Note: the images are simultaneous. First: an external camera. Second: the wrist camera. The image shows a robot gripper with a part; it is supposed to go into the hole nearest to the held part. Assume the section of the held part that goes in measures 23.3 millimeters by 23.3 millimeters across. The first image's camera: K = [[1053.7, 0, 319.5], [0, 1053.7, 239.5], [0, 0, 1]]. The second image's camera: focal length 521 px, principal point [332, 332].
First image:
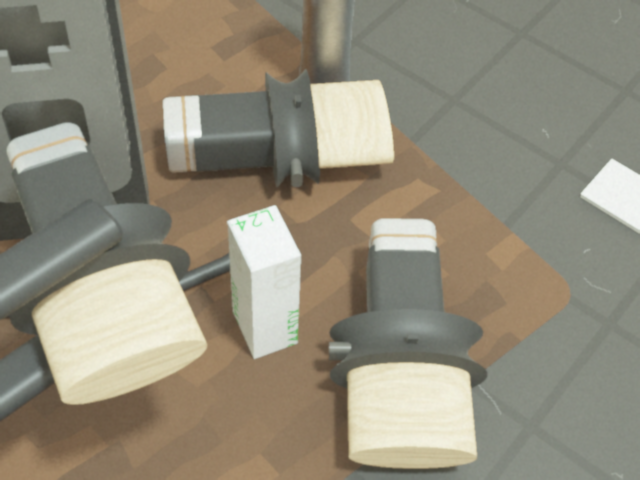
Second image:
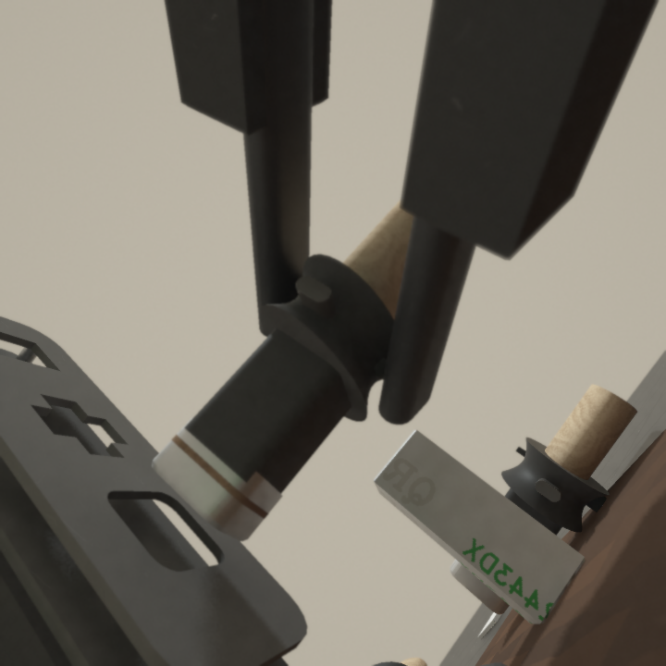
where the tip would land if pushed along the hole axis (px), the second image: [174, 536]
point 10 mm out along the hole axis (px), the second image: [194, 492]
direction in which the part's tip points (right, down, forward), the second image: [-0.63, 0.72, -0.30]
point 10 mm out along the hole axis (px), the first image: [47, 151]
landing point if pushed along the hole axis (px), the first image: [47, 133]
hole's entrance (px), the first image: [47, 127]
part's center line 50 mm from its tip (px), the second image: [336, 344]
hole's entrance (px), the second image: [168, 527]
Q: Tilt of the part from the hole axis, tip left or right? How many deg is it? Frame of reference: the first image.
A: left, 15 deg
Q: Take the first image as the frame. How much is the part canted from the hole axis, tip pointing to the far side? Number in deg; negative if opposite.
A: 6
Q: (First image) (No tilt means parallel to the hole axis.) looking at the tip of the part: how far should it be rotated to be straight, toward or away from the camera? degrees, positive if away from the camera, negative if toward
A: -6°
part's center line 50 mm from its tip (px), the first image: [94, 270]
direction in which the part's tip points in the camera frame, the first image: [-0.42, -0.72, 0.55]
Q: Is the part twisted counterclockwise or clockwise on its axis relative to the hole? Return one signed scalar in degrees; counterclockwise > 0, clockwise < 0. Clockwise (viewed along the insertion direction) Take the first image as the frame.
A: 1
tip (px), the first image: [47, 154]
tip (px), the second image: [198, 504]
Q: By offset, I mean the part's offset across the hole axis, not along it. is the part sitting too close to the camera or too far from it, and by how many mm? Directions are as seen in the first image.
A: too far from the camera, 2.9 mm
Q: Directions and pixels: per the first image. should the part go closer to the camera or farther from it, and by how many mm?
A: closer to the camera, 2.9 mm
